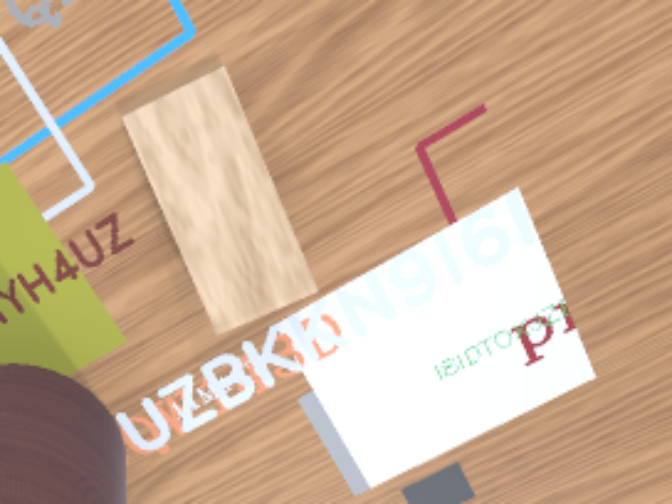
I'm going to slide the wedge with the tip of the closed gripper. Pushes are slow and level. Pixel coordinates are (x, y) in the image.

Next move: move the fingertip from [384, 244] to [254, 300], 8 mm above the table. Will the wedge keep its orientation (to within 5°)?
No.

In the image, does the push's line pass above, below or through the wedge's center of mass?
Below it

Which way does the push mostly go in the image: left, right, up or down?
left
